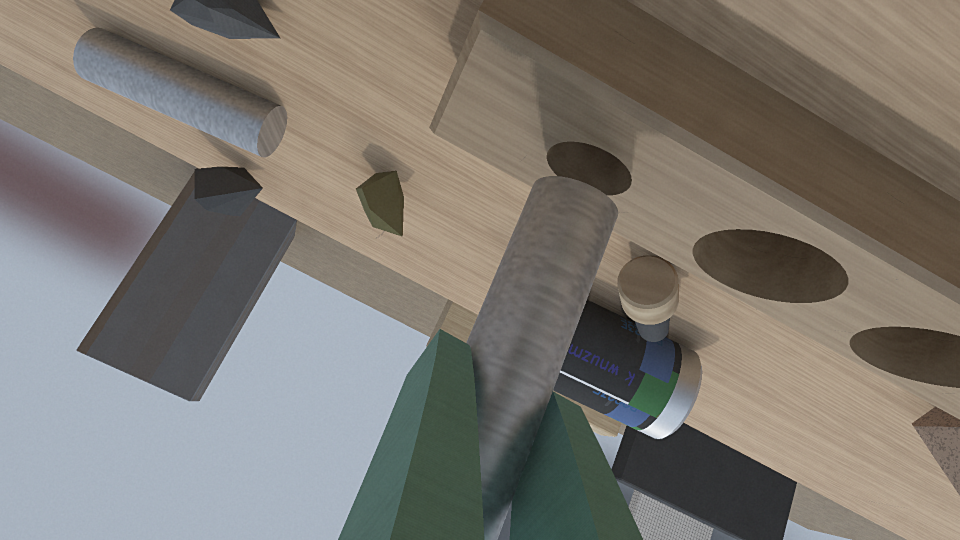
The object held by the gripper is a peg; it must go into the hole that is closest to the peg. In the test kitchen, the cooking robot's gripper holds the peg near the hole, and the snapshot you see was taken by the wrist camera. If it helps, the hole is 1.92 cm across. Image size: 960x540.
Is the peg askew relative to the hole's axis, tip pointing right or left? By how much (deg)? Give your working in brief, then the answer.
Tip at [574, 201]
50 mm back along its center line: [485, 426]
If it were straight, that would be at [480, 423]
The difference has a component of 5.2 px right
At about 5.36 px/mm, that's 5.2 / 5.36 = 1.0 mm
Its rear end leans asin(1.0 / 50) = 1° that way, so its tip points left
Answer: Left, 1°

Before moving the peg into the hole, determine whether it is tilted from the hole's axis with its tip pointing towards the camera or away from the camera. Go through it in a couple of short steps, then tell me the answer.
Tip at [574, 201]
50 mm back along its center line: [485, 426]
If it were straight, that would be at [480, 423]
The difference has a component of 1.0 px away from the camera
At about 0.54 px/mm, that's 1.0 / 0.54 = 1.9 mm
Its rear end leans asin(1.9 / 50) = 2° that way, so its tip points towards the camera
Answer: Towards

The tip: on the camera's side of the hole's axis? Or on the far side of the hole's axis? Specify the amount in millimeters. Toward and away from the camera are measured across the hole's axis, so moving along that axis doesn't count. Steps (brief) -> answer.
Tip at [574, 201], hole at [588, 169]
Gap along the axis ≈ 8.1 mm
Pushed straight in, it lands at [588, 170]
Its miss has a component of 0.3 px away from the camera
Scale that way ≈ 2.4 px/mm
Offset = 0.3 / 2.4 = 0.1 mm
Answer: Far side, 0.1 mm

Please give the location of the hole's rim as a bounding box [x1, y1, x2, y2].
[546, 141, 631, 195]

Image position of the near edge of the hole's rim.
[597, 147]

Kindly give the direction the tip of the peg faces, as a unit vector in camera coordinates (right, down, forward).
[0.38, -0.88, 0.28]

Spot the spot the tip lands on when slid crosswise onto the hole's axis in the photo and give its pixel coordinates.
[575, 201]
